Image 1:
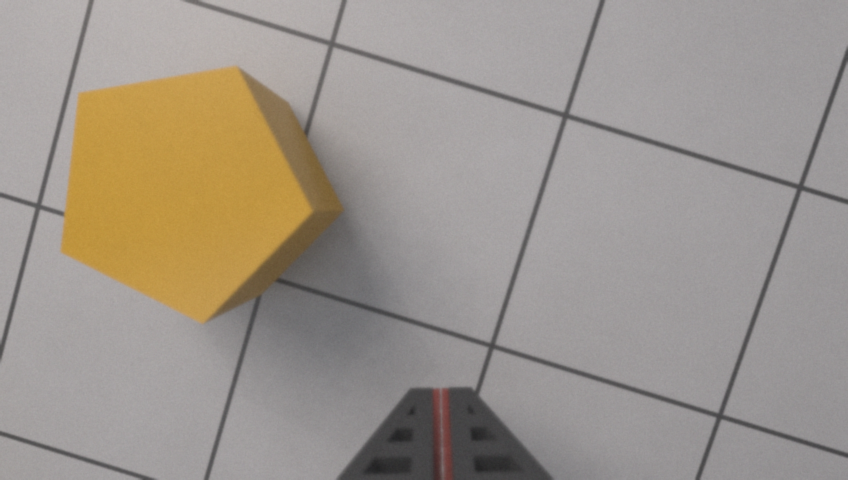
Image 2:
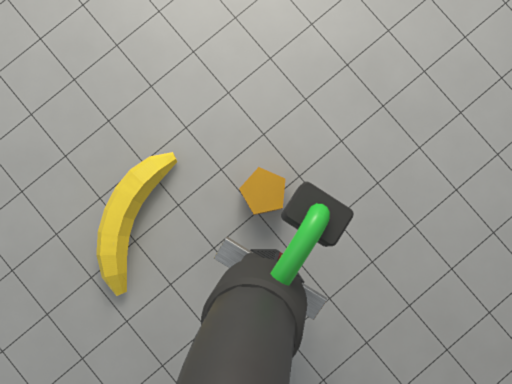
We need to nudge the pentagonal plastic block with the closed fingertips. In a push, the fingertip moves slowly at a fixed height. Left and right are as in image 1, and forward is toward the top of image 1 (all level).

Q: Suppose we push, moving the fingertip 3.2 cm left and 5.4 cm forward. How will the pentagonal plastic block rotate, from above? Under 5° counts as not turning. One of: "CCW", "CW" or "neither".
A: CCW

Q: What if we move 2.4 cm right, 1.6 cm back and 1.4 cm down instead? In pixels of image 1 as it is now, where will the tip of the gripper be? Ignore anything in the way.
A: [555, 463]

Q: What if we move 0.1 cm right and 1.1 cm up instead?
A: [446, 440]
